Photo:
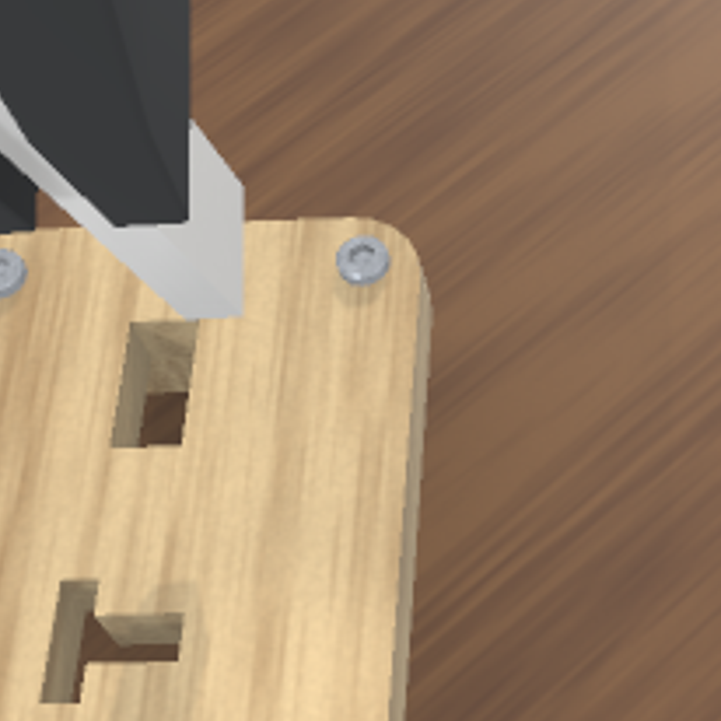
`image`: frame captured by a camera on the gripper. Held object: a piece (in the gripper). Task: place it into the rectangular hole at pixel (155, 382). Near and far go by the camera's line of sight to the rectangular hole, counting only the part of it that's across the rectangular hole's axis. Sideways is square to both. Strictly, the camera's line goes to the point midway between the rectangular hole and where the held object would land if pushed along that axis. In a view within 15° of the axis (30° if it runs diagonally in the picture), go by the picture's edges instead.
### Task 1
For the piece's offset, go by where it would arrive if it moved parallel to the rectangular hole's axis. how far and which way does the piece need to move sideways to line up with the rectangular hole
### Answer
10.0 mm left
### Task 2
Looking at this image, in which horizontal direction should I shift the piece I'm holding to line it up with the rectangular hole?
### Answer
To the left.
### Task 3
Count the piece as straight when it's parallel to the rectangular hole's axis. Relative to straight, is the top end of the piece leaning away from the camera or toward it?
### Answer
It leans 16 degrees toward the camera.
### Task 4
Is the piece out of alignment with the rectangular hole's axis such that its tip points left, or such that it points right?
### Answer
right
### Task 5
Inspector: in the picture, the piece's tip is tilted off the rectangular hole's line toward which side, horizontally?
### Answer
Right
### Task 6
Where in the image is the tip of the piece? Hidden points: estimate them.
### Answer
[217, 255]
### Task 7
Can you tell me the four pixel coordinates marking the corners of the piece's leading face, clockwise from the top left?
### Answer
[198, 200], [235, 198], [235, 310], [198, 312]
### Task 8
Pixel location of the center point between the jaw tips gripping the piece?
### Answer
[76, 84]
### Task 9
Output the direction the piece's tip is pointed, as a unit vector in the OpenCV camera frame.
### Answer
[0.01, 0.23, 0.97]
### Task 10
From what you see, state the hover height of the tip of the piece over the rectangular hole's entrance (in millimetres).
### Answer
13.6 mm
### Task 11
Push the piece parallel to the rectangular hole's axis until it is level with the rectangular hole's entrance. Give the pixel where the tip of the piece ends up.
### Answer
[255, 336]
